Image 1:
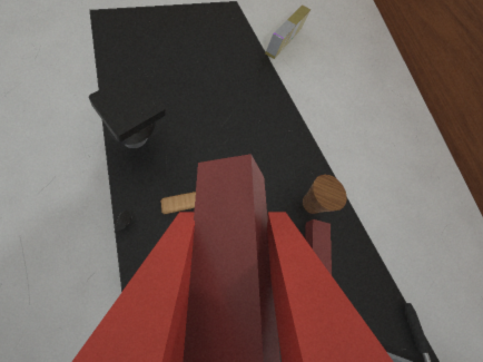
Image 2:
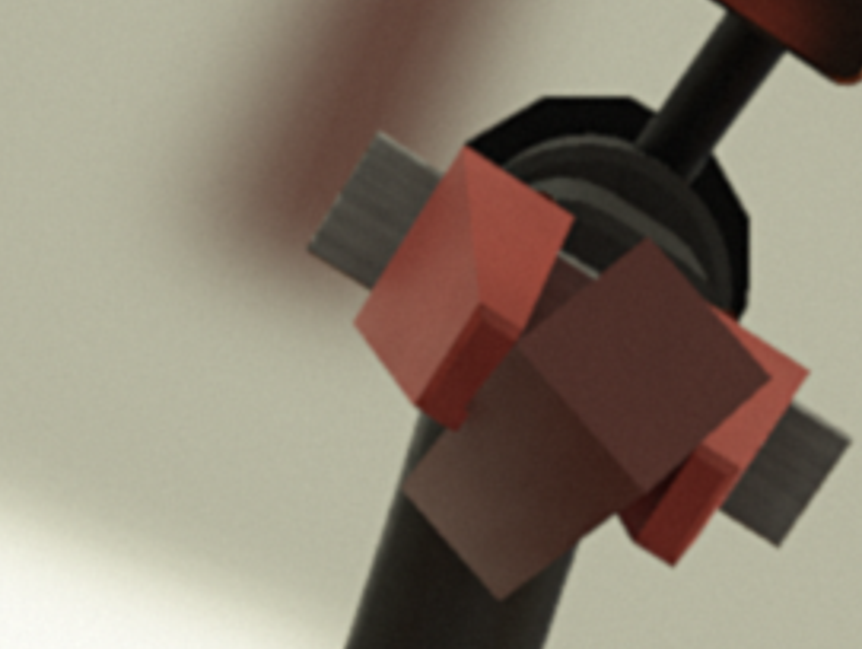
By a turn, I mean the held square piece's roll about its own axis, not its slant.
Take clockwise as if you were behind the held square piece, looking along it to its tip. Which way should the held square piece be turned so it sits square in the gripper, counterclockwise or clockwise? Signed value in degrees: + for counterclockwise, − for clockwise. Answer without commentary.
-18

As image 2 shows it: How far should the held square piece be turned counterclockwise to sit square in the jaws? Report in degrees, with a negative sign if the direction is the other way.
18
